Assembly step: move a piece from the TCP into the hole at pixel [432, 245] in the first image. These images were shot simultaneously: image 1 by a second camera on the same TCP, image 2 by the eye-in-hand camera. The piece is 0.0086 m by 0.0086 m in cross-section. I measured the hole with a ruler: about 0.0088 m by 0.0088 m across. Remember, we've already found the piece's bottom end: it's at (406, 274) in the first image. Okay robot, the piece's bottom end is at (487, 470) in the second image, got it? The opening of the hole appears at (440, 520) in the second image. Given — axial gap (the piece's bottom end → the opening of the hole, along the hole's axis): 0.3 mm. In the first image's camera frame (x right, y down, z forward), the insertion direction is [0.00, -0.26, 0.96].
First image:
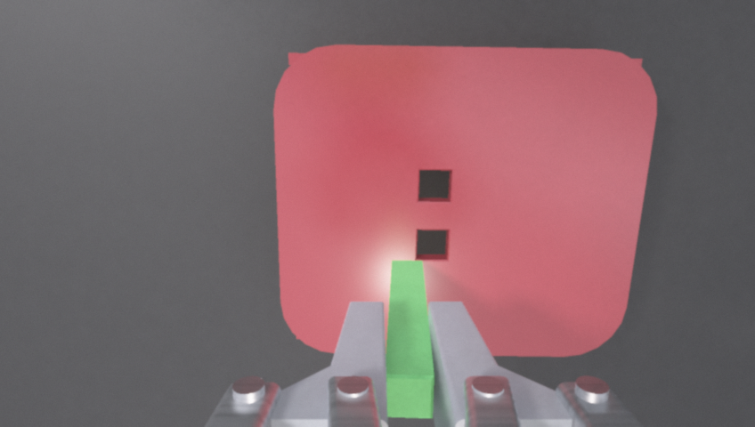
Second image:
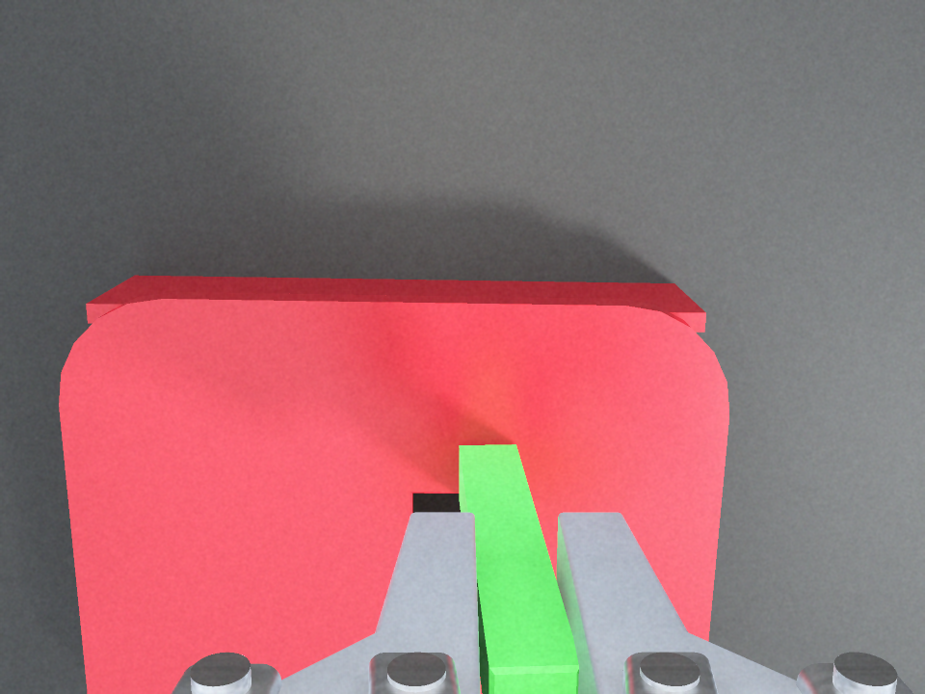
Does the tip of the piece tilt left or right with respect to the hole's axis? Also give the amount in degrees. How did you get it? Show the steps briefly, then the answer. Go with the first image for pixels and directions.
Tip at (406, 274)
50 mm back along its center line: (408, 372)
If it were straight, that would be at (421, 372)
The difference has a component of 12.9 px left
At about 5.25 px/mm, that's 12.9 / 5.25 = 2.5 mm
Its tail end leans asin(2.5 / 50) = 3° that way, so its tip points right
=> 3 degrees right
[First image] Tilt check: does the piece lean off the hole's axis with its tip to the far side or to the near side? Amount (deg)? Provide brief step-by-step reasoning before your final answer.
If it were straight, the piece would be seen about 22° from end-on
It's seen about 22° from end-on
Its tail end leans 22 - 22 = 0°
=> 0 degrees
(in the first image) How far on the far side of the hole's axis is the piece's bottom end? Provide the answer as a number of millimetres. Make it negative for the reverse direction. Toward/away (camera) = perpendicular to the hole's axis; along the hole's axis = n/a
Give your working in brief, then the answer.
The first image: tip at (406, 274), hole at (432, 245)
The second image: tip at (487, 470), hole at (440, 520)
Let g be the gap along the axis, d the offset away from the first image's camera, and s the offset to the right in the first image
s ≈ -8.9 mm
In the first image it looks 5.5 mm out along the axis: 0.34 g + 0.94 d + 0.09 s = 5.5
In the second image it looks -7.8 mm out along the axis: 0.43 g - 0.87 d + 0.25 s = -7.8
Solving: g = 0.3 mm, d = 6.6 mm
=> 6.6
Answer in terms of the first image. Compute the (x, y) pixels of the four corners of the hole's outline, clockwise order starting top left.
(417, 230), (449, 230), (447, 260), (416, 259)
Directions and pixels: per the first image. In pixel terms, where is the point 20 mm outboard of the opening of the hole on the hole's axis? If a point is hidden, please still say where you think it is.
(441, 271)
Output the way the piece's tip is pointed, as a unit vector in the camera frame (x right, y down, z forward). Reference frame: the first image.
[0.05, -0.26, 0.96]
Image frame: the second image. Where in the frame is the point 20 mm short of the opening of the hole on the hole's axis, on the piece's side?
(437, 585)
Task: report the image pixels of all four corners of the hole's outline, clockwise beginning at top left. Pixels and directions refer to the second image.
(412, 494), (469, 494), (468, 547), (411, 546)
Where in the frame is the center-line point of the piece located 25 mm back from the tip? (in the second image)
(502, 546)
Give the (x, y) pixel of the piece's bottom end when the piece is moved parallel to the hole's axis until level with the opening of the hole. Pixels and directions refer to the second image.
(487, 469)
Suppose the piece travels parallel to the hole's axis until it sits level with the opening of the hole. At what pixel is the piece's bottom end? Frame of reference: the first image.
(406, 273)
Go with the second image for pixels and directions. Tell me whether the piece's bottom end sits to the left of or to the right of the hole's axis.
right
